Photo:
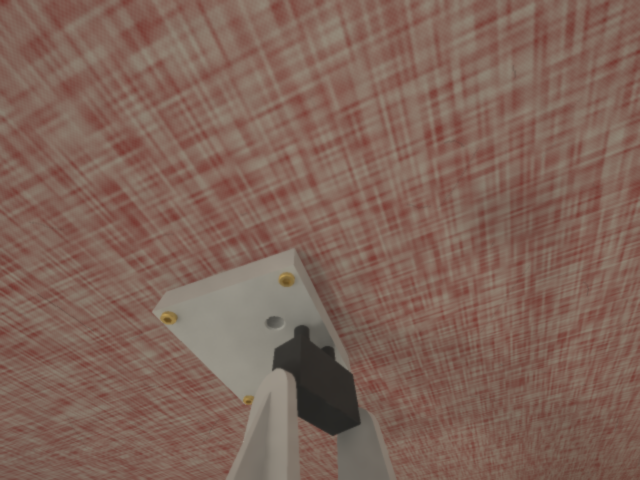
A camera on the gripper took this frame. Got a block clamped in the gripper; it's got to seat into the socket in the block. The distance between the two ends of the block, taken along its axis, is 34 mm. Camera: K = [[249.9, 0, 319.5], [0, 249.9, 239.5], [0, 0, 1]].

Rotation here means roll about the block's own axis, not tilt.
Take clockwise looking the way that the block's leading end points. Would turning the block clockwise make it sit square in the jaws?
no

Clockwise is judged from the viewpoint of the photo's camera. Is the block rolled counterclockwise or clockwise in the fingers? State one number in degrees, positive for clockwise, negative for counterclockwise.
+9

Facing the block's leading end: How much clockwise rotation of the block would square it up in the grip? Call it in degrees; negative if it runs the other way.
+9

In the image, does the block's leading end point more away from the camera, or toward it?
away

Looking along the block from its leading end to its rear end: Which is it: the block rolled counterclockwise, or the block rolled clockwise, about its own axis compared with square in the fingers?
counterclockwise
